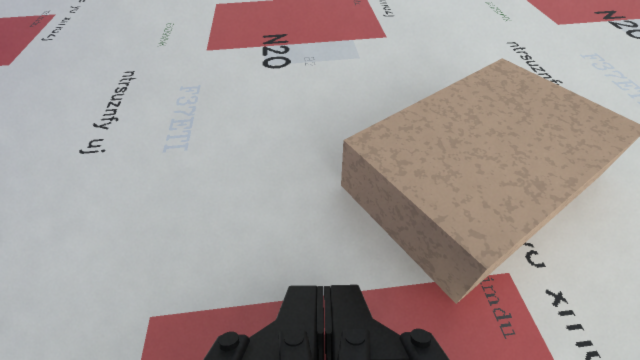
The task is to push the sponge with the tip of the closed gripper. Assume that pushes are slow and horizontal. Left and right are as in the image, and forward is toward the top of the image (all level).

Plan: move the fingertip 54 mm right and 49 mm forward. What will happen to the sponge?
It slides along with almost no turn.
